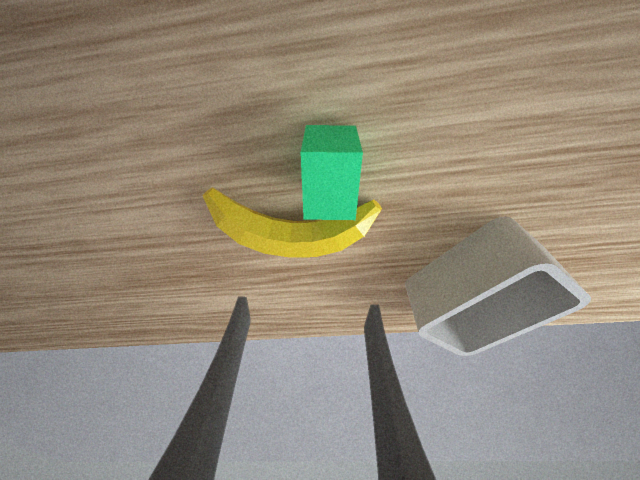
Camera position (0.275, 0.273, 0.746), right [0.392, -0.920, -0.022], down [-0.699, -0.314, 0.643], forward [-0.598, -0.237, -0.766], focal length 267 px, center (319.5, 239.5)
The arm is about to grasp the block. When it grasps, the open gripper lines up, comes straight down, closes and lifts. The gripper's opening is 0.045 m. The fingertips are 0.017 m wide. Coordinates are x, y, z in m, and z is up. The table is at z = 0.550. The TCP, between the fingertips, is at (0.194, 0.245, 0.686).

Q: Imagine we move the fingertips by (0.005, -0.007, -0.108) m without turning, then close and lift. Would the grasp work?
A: Yes.

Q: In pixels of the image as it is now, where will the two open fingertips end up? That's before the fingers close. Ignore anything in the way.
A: (296, 173) and (362, 178)
